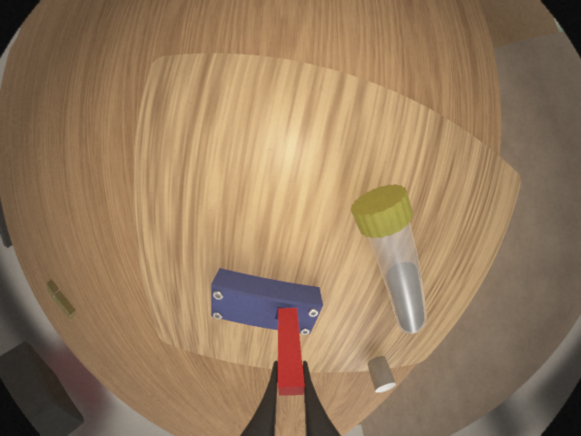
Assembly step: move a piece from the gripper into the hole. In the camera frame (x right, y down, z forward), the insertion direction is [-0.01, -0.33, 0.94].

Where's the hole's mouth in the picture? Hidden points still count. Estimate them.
(285, 314)

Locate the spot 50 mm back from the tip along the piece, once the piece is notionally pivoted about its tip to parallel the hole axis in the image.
(287, 385)

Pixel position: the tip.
(287, 314)

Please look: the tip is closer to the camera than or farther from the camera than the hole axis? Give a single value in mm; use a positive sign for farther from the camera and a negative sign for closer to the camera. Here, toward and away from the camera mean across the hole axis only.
-3.6

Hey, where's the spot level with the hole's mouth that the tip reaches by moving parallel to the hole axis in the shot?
(287, 310)

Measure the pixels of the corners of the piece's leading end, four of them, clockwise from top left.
(278, 308), (297, 307), (296, 320), (278, 320)

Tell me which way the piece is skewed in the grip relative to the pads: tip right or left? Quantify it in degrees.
Left, 2°

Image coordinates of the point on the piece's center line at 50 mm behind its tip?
(290, 385)

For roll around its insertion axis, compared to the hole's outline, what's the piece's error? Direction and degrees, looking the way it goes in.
Counterclockwise 13°

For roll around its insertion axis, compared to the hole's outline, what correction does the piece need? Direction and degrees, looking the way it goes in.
Clockwise 13°

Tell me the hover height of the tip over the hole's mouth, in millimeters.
3.2 mm

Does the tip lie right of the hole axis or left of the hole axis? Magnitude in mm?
Right, 1.6 mm

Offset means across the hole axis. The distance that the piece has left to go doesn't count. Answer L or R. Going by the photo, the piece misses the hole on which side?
R

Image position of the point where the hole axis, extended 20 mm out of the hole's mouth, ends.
(284, 338)

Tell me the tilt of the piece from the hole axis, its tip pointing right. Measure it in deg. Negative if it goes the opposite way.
-2

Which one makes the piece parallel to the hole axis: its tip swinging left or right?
Right

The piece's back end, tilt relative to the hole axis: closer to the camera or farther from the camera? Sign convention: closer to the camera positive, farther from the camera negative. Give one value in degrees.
0
